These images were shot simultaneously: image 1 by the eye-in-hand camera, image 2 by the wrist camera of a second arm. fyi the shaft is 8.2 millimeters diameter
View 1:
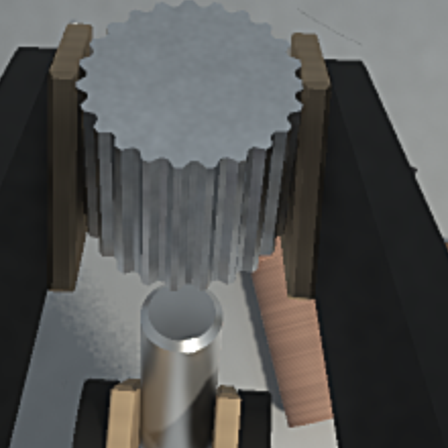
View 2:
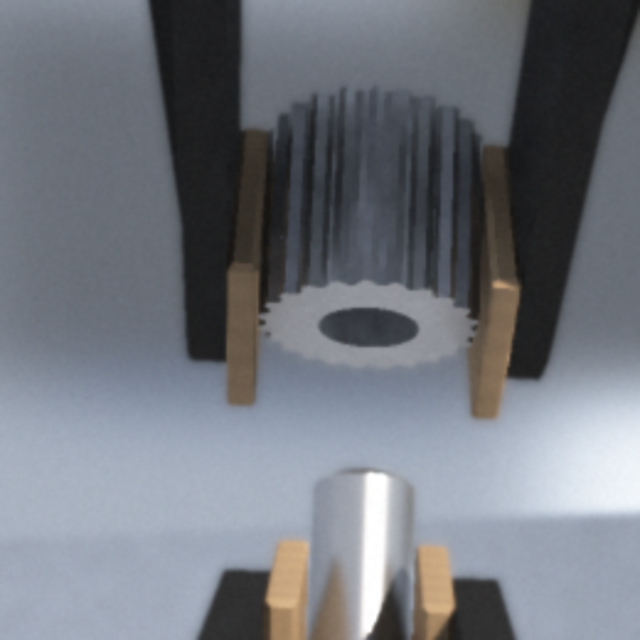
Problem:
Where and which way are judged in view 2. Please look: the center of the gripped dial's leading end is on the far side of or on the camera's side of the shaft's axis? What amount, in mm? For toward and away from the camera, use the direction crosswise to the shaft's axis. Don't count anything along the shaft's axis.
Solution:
Far side, 2 mm

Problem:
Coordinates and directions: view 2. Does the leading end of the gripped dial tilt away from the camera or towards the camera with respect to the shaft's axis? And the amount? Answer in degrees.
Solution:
0°

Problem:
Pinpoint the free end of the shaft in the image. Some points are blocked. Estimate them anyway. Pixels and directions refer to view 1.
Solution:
(181, 311)

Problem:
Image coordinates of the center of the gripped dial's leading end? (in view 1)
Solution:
(186, 204)

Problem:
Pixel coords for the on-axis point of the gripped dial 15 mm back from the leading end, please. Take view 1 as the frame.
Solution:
(190, 95)

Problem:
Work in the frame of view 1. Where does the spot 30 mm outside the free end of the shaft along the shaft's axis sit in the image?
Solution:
(190, 110)

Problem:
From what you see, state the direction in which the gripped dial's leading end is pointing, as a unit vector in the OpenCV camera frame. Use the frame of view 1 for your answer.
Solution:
[-0.06, 0.69, 0.73]

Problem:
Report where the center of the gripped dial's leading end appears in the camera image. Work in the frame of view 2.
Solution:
(368, 328)

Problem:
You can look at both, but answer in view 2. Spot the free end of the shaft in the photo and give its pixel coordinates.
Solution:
(364, 480)

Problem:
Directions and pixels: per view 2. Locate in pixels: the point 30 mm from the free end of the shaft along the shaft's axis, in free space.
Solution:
(377, 141)

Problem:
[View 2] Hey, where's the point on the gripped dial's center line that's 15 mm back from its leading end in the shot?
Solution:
(375, 165)

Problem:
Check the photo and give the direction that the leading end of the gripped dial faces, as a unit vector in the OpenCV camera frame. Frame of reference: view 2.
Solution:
[-0.03, 0.97, -0.22]

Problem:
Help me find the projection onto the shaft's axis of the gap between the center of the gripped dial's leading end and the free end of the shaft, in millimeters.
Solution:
14 mm

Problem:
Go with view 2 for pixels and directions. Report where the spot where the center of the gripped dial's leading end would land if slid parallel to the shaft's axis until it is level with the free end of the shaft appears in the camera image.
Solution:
(362, 488)

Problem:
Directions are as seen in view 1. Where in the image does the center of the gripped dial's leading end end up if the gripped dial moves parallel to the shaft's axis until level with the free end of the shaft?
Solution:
(182, 290)
